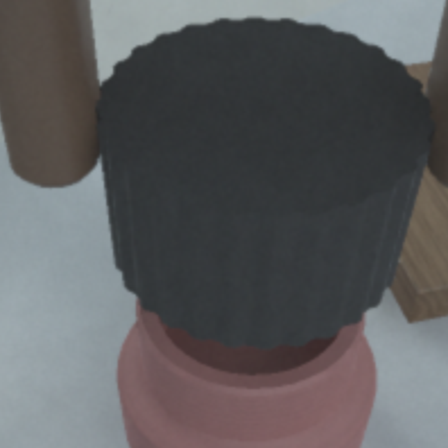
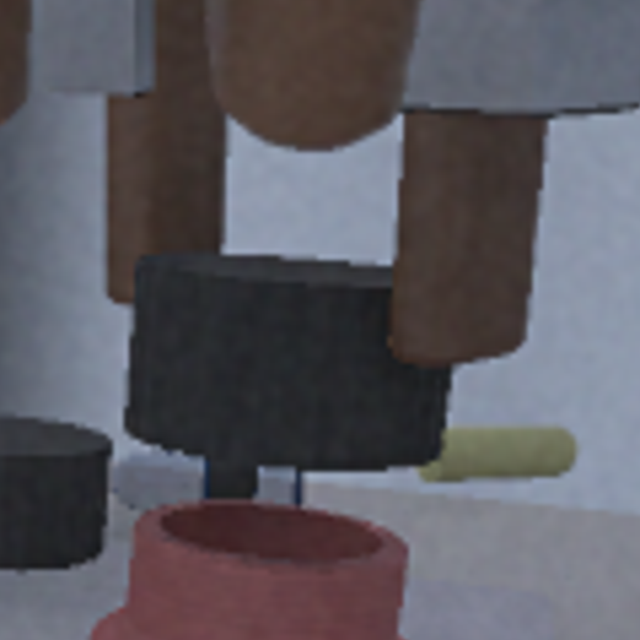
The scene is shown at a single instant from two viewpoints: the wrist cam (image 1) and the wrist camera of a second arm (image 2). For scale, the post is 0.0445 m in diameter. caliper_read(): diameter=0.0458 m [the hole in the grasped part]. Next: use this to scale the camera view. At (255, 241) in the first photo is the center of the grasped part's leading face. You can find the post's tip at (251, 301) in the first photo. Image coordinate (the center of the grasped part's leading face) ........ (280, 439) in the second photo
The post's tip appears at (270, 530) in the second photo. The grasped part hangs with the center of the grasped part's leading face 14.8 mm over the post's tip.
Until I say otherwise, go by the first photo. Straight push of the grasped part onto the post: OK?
Yes. It's lined up and straight, so slide it straight on.
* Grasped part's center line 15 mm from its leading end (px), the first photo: (260, 168)
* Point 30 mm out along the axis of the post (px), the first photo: (259, 167)
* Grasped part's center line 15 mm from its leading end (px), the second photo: (291, 342)
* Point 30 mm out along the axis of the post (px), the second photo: (292, 341)
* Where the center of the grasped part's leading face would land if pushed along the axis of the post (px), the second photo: (270, 530)
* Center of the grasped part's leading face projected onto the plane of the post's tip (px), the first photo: (251, 301)
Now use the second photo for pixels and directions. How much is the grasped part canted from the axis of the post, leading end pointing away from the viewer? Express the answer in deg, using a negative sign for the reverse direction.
0
